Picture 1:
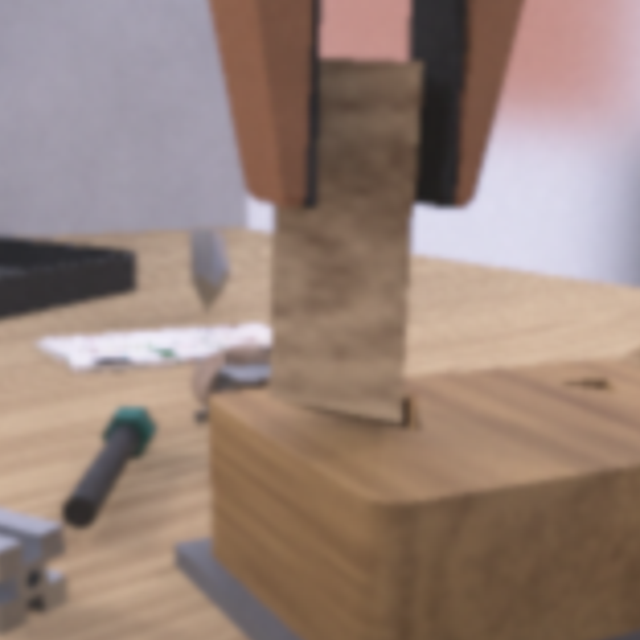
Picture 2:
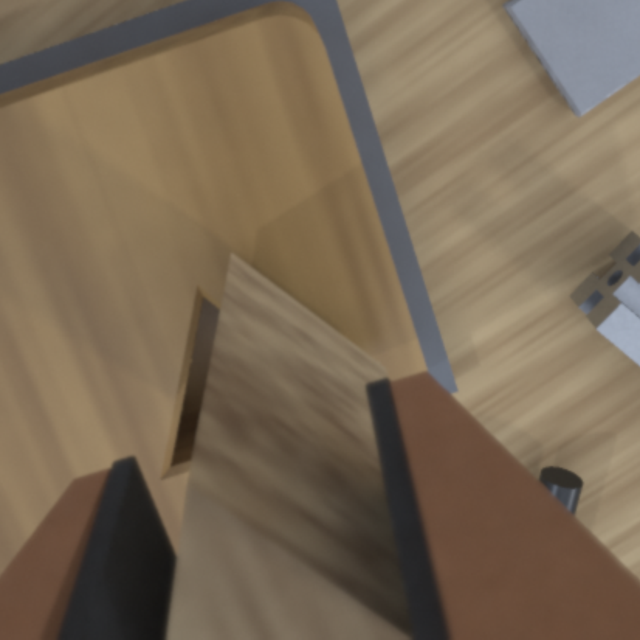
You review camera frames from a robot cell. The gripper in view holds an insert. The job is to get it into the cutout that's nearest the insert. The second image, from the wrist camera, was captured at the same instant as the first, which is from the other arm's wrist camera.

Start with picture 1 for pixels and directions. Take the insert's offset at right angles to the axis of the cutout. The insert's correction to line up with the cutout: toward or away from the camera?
Away

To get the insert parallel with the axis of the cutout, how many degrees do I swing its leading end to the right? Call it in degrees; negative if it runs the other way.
1

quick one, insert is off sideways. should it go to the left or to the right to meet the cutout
to the right

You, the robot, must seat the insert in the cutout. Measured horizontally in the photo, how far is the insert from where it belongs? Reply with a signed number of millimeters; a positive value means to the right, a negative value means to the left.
-3 mm

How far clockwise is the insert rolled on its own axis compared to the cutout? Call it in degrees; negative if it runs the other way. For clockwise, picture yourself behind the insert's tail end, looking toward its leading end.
-3
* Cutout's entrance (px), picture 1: (372, 408)
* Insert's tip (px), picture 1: (354, 401)
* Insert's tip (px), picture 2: (274, 352)
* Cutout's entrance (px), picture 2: (239, 396)
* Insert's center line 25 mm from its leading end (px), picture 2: (271, 446)
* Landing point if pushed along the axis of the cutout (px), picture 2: (274, 342)
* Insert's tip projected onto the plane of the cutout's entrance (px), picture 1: (353, 419)
